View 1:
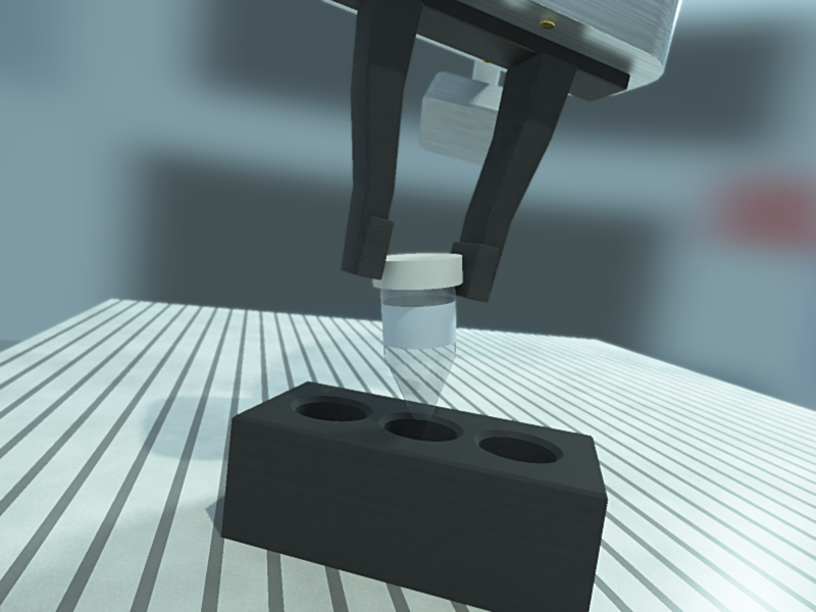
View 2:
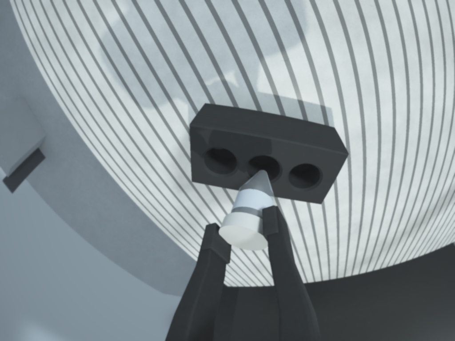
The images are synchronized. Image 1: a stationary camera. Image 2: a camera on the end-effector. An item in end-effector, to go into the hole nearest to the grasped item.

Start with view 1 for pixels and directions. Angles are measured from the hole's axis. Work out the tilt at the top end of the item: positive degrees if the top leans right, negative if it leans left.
-9°
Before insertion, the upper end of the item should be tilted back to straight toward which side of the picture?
Right
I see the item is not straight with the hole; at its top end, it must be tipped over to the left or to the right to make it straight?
It must be tipped to the right.
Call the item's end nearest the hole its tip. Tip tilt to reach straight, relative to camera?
4° toward the camera.
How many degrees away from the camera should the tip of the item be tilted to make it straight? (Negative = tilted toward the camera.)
-4°
